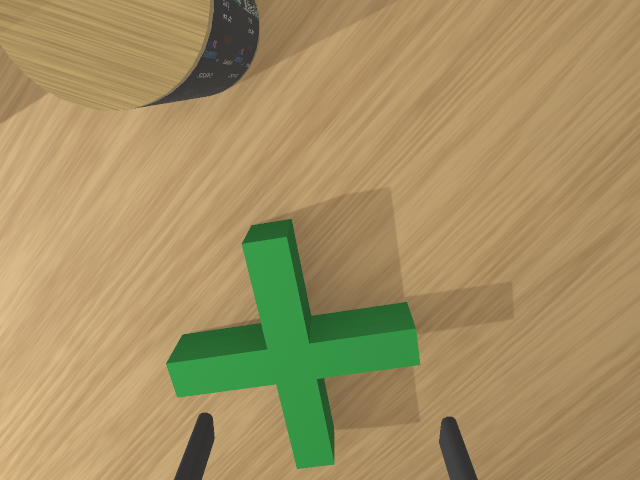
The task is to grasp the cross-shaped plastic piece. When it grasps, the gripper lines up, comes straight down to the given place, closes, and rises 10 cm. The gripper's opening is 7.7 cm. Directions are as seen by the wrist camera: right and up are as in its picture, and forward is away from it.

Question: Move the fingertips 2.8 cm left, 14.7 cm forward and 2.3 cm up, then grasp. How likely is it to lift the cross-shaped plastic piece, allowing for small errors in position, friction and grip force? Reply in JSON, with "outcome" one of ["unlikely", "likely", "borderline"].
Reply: {"outcome": "borderline"}
